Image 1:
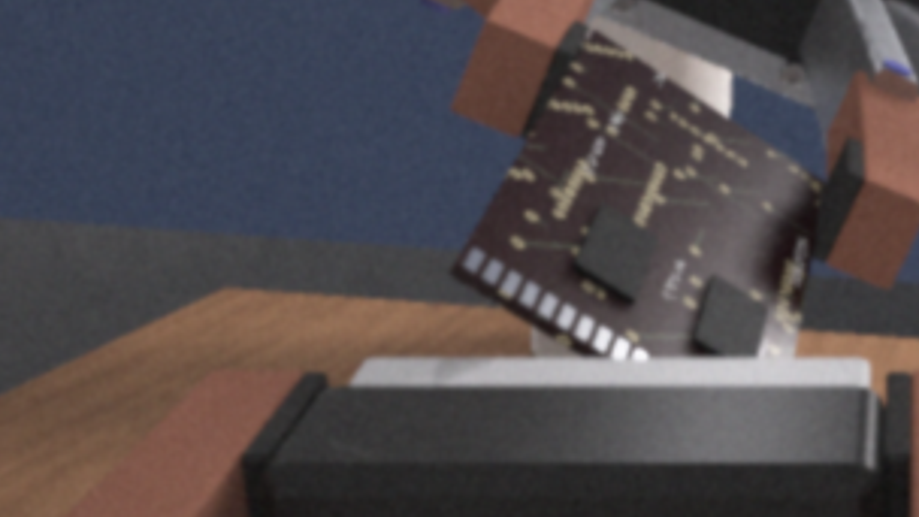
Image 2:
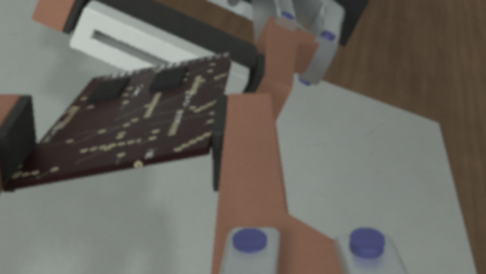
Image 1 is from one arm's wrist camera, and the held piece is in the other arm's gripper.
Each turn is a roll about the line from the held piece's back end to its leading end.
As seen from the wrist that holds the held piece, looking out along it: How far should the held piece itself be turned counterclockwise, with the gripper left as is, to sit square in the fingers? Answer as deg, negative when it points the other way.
-11
